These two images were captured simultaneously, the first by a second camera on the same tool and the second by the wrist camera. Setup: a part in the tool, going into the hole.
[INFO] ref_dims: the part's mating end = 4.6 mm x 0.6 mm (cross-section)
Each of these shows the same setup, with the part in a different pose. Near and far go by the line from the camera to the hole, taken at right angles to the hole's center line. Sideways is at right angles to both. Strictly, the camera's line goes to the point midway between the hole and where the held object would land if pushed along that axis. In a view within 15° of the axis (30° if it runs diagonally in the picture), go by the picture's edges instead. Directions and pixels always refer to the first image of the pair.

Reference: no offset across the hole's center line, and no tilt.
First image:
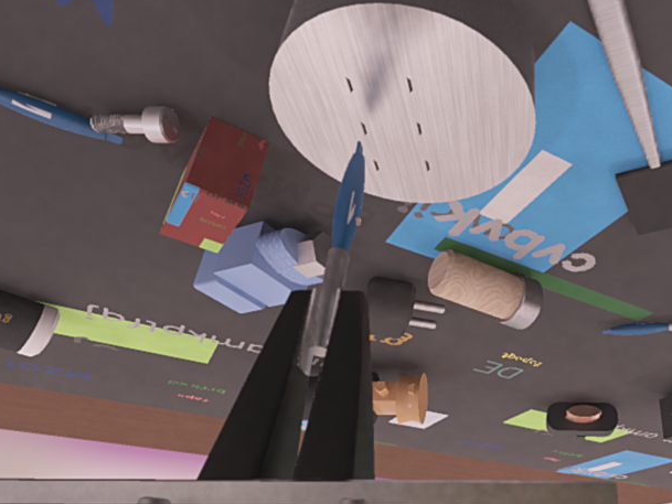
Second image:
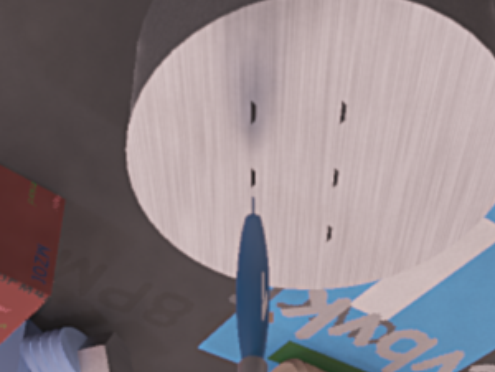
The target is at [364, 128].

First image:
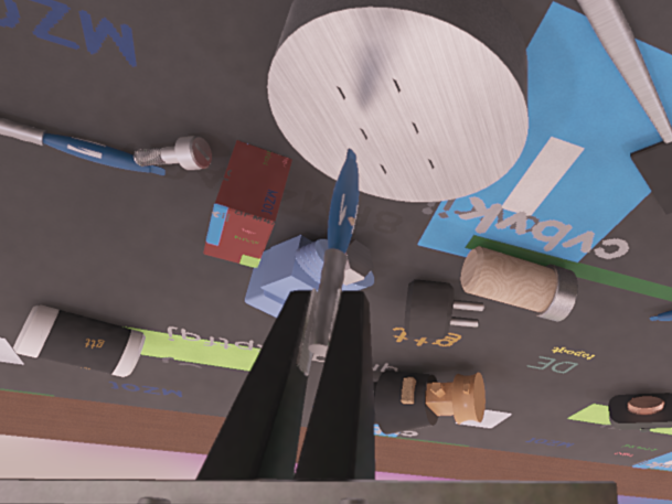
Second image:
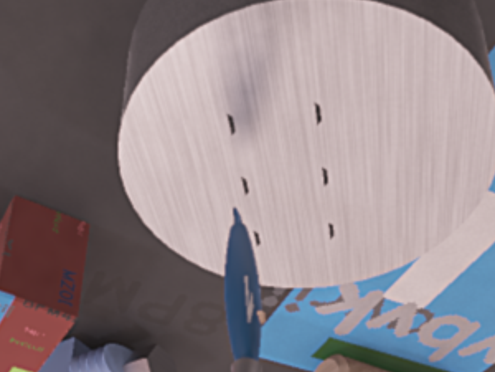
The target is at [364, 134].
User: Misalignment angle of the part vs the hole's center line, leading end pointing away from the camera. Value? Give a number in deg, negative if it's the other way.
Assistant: 4
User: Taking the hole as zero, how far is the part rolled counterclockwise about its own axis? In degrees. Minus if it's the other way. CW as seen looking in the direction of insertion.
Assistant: 9
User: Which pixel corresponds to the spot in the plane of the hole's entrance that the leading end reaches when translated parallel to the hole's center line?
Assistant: [358, 129]

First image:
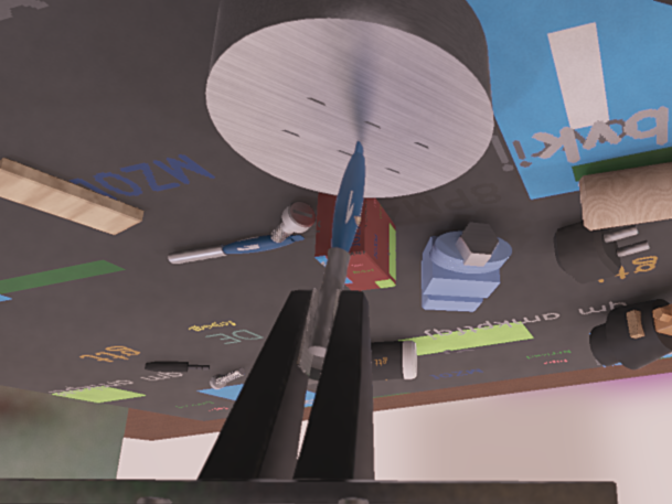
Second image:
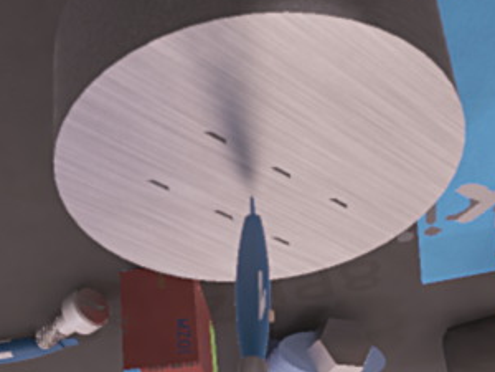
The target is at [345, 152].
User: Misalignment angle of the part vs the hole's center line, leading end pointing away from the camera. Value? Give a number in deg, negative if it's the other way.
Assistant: 6
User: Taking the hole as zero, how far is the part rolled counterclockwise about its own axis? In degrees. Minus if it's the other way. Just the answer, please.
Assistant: -40
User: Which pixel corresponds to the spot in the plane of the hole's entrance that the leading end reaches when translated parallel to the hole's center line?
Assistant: [361, 143]

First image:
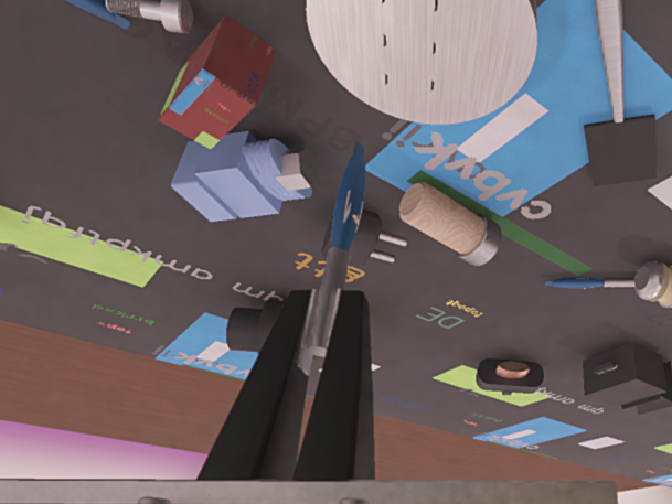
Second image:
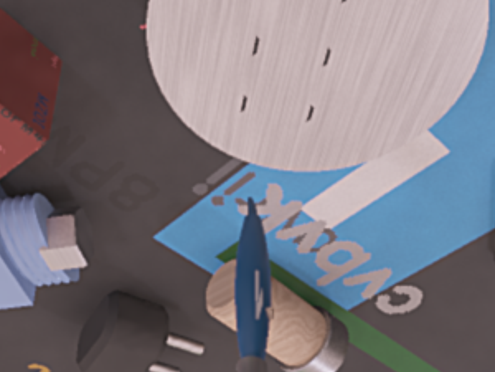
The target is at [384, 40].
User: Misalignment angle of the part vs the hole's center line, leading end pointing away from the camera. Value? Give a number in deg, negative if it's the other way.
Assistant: 0
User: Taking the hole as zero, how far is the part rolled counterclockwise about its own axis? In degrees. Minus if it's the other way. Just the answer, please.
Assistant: 28
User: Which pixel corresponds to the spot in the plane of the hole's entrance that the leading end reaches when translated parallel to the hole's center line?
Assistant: [382, 37]

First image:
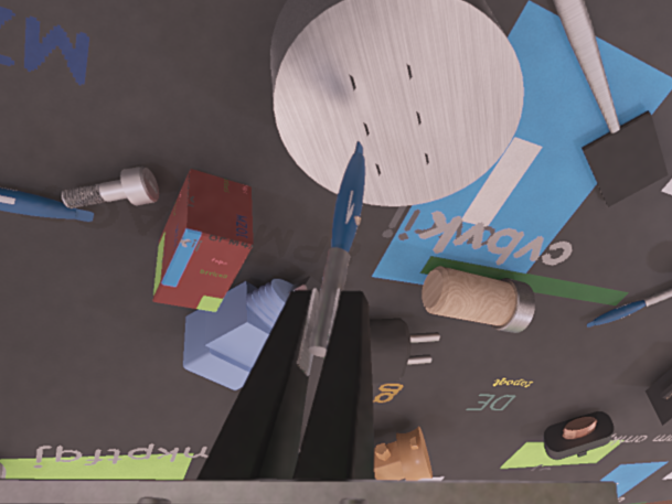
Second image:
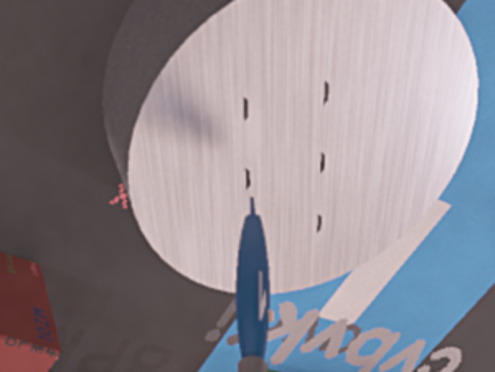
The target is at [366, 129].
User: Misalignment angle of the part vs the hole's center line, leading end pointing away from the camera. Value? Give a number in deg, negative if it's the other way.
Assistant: -9
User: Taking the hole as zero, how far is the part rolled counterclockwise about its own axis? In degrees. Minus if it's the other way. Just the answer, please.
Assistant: 7
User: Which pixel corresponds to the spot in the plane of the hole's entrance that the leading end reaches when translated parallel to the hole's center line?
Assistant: [356, 122]

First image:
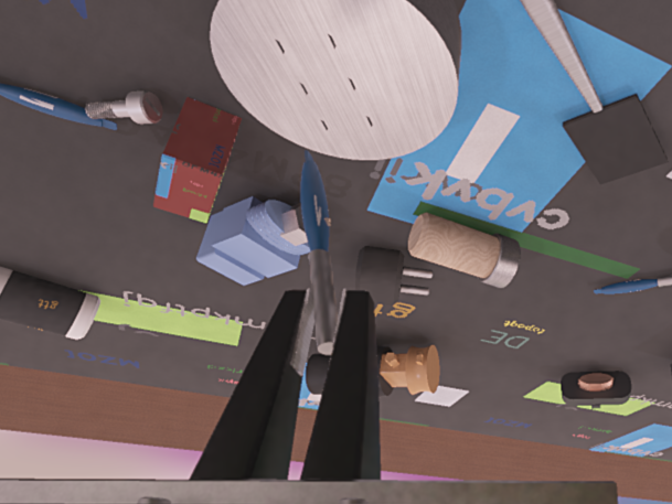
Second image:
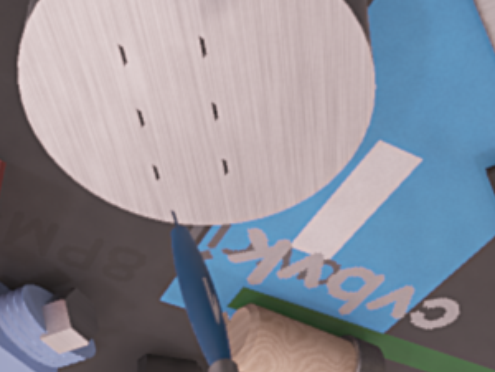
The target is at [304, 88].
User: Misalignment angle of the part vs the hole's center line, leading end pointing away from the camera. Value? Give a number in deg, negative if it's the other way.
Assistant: 9
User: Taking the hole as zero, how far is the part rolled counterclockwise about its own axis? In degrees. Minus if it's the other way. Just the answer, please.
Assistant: 3
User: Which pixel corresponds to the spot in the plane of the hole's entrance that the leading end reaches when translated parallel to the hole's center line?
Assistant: [328, 78]
